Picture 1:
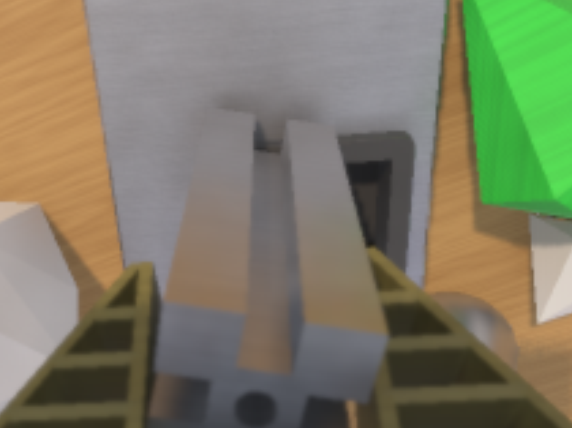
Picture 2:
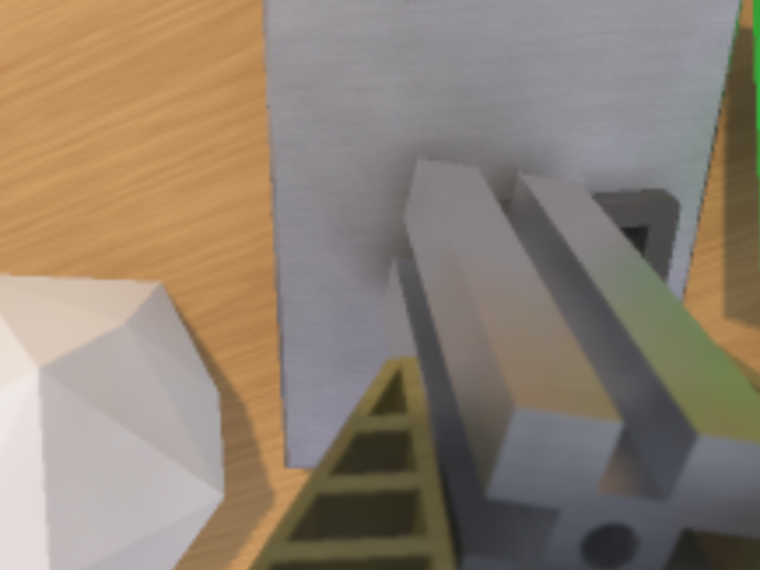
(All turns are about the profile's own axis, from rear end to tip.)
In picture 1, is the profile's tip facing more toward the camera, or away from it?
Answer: Away

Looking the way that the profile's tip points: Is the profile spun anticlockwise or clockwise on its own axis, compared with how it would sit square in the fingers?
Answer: Clockwise
